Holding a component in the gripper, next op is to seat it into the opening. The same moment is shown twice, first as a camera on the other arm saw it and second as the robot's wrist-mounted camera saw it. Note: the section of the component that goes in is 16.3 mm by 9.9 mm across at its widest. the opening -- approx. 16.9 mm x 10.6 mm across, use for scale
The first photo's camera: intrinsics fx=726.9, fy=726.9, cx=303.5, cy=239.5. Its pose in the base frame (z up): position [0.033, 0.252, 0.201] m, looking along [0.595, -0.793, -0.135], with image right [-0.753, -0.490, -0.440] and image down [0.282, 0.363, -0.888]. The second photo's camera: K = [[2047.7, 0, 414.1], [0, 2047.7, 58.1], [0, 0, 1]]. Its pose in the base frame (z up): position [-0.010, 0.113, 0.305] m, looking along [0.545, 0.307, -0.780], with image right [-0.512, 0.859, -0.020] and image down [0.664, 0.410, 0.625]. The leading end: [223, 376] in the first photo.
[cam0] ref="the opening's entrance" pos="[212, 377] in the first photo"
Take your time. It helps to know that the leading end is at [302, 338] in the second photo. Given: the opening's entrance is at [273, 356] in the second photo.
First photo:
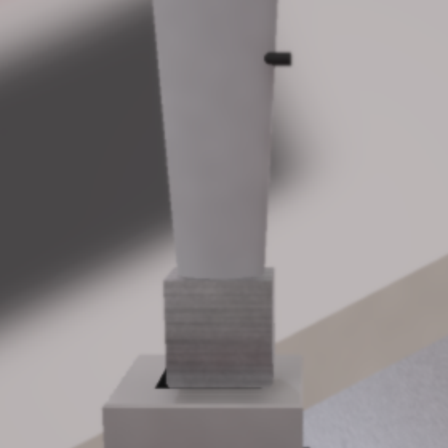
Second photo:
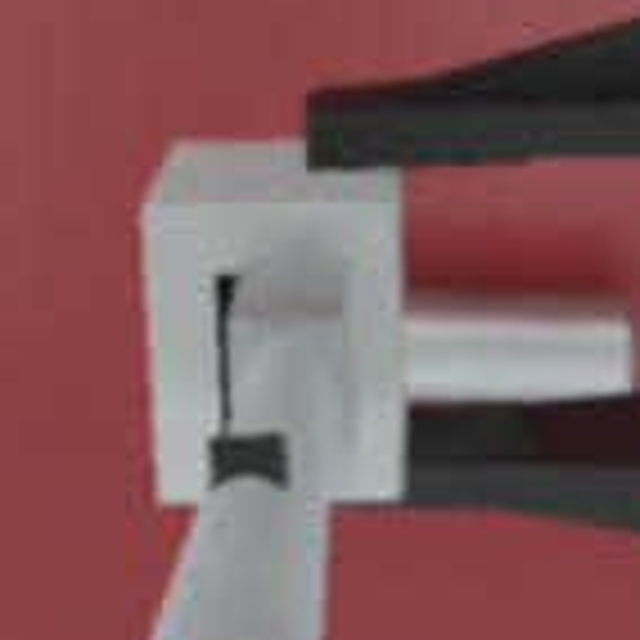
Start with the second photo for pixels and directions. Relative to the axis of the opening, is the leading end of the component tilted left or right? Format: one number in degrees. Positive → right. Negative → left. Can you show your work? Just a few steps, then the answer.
Leading end at [302, 338]
50 mm back along its center line: [253, 589]
If it were straight, that would be at [253, 589]
The difference has a component of 0.2 px left
At about 14.26 px/mm, that's 0.2 / 14.26 = 0.0 mm
Its back end leans asin(0.0 / 50) = 0° that way
Answer: 0

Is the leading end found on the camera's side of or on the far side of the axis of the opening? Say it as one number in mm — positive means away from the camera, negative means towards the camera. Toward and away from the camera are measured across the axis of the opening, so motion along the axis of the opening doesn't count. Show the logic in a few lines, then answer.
The second photo: leading end at [302, 338], opening at [273, 356]
The first photo: leading end at [223, 376], opening at [212, 377]
Let g be the gap along the axis, d the offset away from the second photo's camera, and s the offset to the right in the second photo
s ≈ 2.3 mm
In the second photo it looks -2.2 mm out along the axis: 0.36 g + 0.93 d - 0.01 s = -2.2
In the first photo it looks -0.1 mm out along the axis: 0.94 g + 0.13 d - 0.32 s = -0.1
Solving: g = 1.1 mm, d = -2.7 mm
Answer: -2.7
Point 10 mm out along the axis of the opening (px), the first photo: [210, 318]
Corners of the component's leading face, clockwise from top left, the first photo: [179, 366], [272, 366], [270, 387], [169, 387]
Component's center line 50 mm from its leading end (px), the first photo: [216, 56]
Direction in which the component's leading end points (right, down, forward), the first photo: [0.00, 0.99, 0.17]
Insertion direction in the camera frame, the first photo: [0.00, 0.99, 0.17]
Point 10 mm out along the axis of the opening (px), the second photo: [264, 396]
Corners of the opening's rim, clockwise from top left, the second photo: [213, 272], [326, 270], [332, 439], [222, 441]
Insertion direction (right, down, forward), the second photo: [0.01, -0.22, 0.98]
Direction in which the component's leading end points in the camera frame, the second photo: [0.02, -0.22, 0.98]
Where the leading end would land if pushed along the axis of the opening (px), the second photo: [303, 334]
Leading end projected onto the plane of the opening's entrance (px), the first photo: [223, 383]
